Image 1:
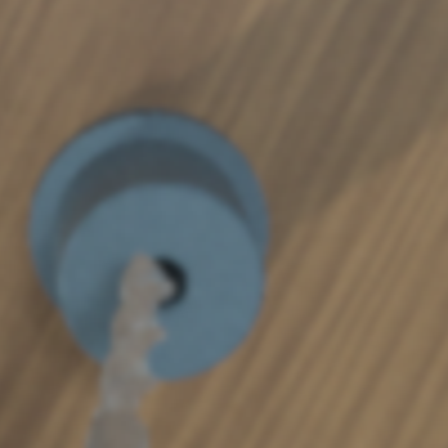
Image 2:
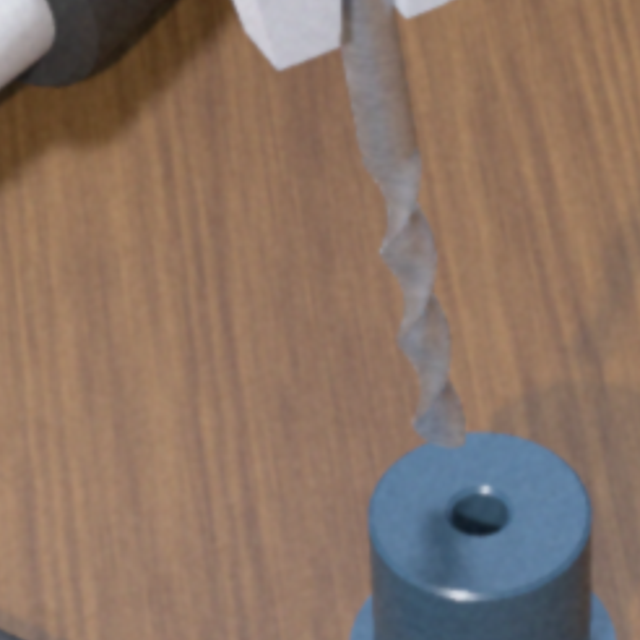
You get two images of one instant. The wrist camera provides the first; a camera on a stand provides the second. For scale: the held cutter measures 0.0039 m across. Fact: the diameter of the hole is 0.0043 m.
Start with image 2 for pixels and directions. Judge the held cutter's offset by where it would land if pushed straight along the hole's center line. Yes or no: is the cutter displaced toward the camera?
No
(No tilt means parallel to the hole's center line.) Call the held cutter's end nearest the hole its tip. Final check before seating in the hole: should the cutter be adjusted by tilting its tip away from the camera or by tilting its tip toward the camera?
It should be adjusted by tilting its tip 6° toward the camera.
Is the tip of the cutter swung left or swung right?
It's swung right.
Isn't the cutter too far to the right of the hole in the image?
No
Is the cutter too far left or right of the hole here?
left
